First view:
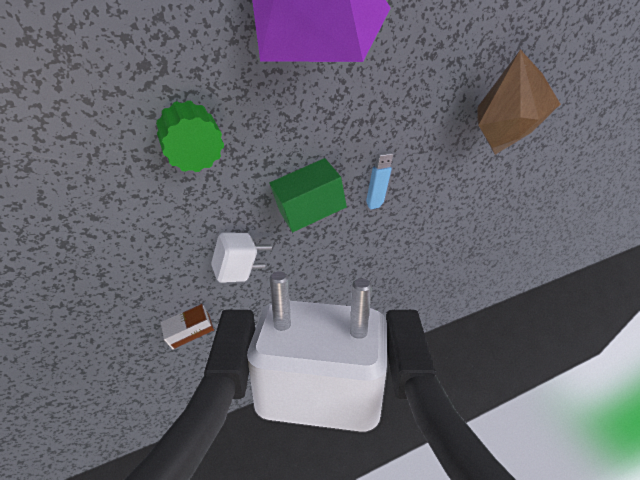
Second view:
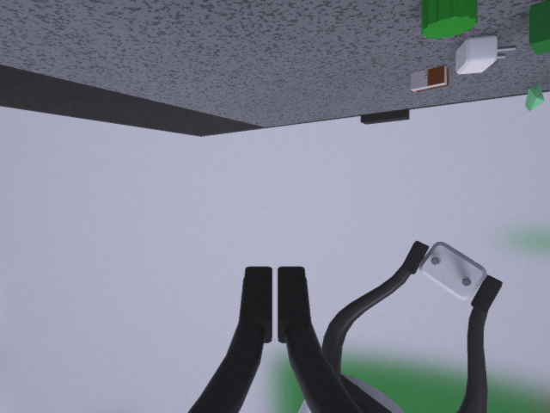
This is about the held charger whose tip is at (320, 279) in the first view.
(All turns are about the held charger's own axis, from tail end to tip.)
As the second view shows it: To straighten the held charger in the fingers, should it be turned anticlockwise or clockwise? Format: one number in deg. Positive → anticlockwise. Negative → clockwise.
+8
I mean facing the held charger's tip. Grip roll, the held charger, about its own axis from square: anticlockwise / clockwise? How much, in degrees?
Clockwise, 8°
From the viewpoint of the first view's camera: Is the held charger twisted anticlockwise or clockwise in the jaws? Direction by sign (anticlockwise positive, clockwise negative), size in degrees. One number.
-8
